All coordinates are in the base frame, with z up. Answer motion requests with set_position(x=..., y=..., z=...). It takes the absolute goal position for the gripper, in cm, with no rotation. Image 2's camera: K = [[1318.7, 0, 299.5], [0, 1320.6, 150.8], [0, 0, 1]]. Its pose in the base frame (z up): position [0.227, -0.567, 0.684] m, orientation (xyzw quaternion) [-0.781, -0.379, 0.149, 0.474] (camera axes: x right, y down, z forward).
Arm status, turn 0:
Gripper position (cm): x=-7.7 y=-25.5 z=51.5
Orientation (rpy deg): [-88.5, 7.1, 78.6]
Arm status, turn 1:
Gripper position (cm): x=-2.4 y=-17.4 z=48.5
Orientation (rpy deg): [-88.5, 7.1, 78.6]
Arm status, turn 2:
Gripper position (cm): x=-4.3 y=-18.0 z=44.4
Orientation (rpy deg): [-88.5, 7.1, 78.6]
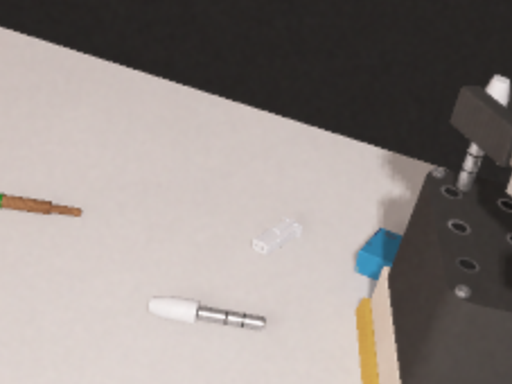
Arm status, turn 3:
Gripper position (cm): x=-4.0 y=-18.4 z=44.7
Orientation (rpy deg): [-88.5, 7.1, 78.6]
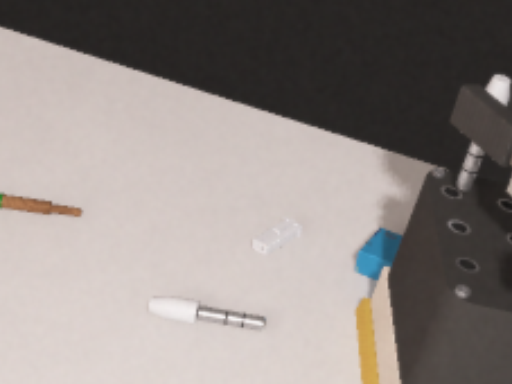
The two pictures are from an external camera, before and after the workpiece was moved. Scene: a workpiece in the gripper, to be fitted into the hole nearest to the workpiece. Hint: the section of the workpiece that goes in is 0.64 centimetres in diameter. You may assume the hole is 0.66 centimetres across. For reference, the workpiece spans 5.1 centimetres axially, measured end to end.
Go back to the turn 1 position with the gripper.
set_position(x=-2.4, y=-17.4, z=48.5)
